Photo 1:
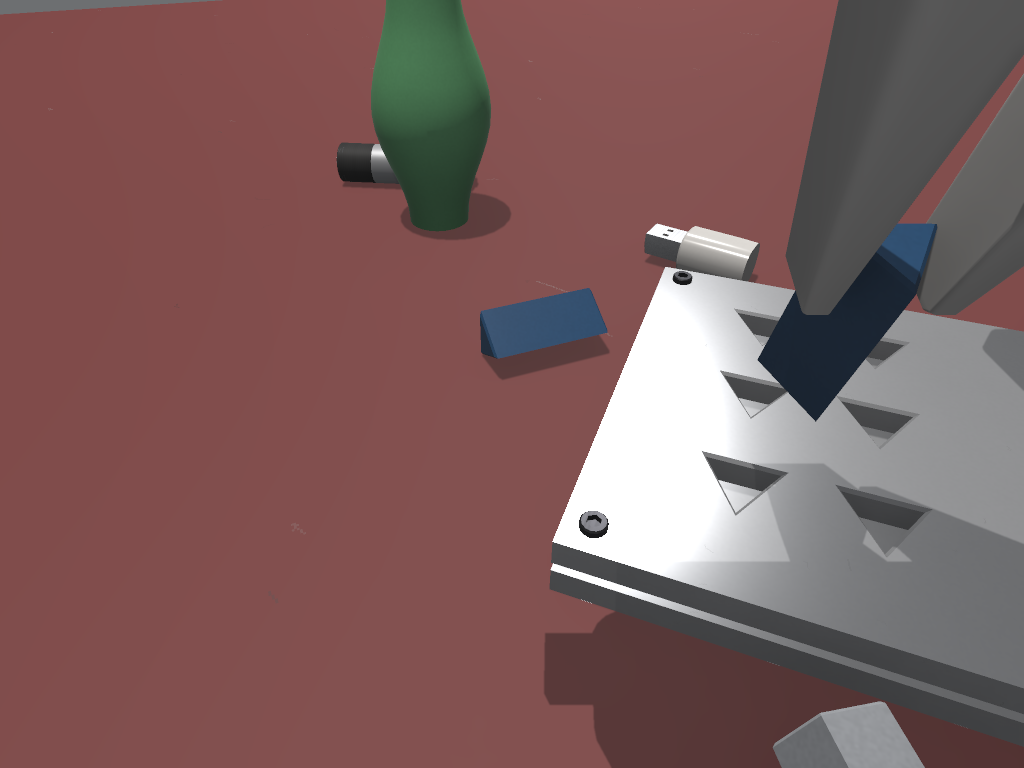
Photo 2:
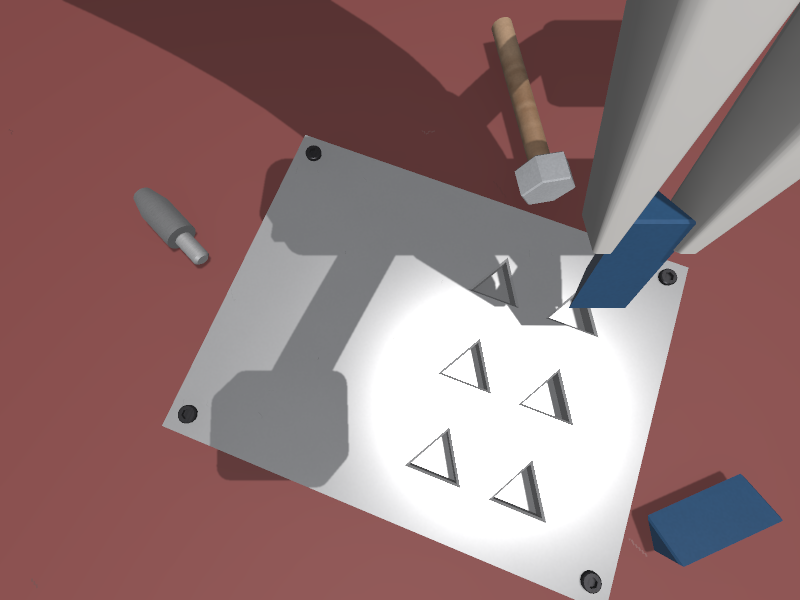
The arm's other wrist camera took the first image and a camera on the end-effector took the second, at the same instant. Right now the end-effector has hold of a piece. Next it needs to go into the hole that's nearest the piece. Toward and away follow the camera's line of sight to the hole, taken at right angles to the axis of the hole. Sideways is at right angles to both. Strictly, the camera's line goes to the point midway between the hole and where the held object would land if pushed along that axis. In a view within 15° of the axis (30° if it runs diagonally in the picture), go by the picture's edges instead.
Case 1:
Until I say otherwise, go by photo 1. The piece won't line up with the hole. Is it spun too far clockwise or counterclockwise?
It's spun 21° too far counterclockwise.

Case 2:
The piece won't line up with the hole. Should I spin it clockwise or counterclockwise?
Spin it 21° clockwise.

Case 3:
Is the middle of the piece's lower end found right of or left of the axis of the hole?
Right

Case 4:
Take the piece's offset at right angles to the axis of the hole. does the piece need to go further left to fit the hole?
yes

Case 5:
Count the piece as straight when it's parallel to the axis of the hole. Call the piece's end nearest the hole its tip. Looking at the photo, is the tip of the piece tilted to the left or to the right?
To the left.

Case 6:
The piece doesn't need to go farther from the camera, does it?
No, it doesn't.

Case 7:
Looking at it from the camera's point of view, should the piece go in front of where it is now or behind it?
front

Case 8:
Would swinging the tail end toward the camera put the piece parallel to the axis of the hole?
No

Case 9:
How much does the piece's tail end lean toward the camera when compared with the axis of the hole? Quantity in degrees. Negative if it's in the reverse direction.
+16
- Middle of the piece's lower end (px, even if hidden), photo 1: (802, 381)
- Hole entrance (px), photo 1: (741, 478)
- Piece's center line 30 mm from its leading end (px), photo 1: (893, 248)
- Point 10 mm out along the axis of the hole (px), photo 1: (754, 439)
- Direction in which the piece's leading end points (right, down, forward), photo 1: [0.00, 0.54, 0.84]
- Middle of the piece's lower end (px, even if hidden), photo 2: (592, 295)
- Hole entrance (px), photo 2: (576, 313)
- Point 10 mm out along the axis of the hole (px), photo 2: (590, 305)
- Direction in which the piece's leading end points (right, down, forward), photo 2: [0.00, 0.52, 0.86]
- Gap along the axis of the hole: 22.7 mm
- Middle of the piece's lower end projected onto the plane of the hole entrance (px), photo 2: (559, 314)
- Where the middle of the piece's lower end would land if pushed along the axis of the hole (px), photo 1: (767, 477)
